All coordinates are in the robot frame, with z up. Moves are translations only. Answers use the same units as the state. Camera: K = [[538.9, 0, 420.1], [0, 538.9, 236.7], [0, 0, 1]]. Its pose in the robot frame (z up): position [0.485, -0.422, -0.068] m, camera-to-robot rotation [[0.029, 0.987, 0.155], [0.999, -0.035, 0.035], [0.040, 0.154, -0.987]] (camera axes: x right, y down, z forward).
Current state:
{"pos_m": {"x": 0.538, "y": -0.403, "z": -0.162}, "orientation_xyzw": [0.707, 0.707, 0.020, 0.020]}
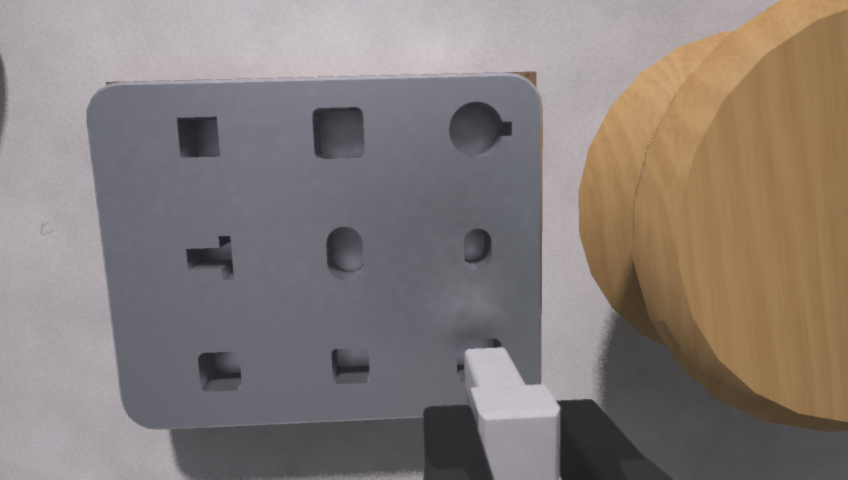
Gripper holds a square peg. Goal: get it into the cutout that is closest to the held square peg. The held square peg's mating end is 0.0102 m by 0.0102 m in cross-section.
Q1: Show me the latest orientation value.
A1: [0.707, 0.707, 0.020, 0.020]
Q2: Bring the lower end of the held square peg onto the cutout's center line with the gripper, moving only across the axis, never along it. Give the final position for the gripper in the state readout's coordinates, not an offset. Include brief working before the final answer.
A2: Now at {"x": 0.538, "y": -0.403, "z": -0.162}
Move by {"x": 0.002, "y": 0.000, "z": 0.000}
x: 0.538 + 0.002 = 0.540
y: -0.403 + 0.000 = -0.403
z: -0.162 + 0.000 = -0.162
So: {"x": 0.540, "y": -0.403, "z": -0.162}
